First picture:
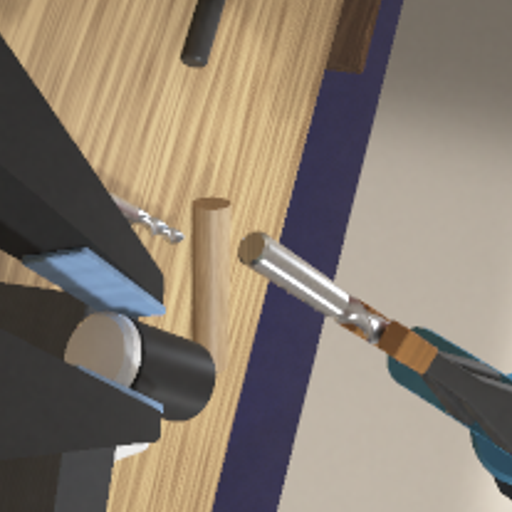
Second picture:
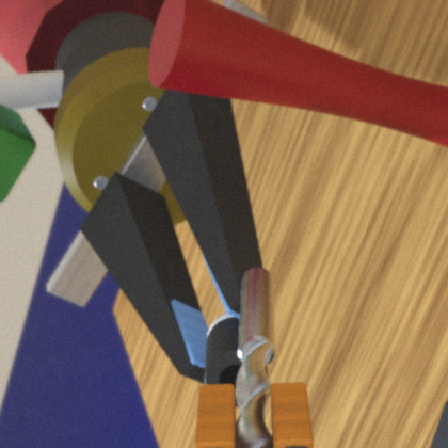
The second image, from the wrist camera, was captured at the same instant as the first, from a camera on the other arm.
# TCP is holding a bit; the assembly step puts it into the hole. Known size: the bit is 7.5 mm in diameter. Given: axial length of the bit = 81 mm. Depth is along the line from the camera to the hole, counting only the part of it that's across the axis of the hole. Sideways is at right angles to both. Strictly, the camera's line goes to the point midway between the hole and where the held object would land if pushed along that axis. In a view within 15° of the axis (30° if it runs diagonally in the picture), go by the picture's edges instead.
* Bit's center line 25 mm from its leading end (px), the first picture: (311, 287)
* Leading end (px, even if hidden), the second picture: (258, 280)

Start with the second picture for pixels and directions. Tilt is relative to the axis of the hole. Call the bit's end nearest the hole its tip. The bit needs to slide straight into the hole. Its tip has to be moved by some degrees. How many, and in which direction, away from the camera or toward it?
2 degrees, away from the camera.

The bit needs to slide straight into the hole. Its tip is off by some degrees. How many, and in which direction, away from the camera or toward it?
2 degrees, toward the camera.
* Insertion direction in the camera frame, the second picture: [-0.03, -0.39, 0.92]
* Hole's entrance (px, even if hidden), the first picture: (182, 381)

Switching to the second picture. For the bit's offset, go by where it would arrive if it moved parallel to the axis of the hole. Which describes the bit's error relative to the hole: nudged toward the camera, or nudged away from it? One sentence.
It's nudged toward the camera.
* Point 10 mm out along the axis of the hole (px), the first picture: (212, 390)
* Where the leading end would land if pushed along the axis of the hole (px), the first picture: (235, 237)
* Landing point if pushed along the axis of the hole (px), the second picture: (257, 271)
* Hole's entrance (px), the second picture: (236, 380)

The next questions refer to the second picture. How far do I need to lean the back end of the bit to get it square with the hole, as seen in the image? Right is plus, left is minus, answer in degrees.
2°

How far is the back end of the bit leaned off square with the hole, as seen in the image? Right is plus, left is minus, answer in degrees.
-2°
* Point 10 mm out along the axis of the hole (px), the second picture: (235, 399)
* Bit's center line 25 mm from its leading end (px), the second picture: (256, 328)
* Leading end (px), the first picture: (251, 246)

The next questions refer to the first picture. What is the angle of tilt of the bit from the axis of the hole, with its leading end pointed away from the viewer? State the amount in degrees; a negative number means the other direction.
1

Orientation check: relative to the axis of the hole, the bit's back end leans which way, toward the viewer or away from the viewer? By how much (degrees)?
Toward, 1 degree
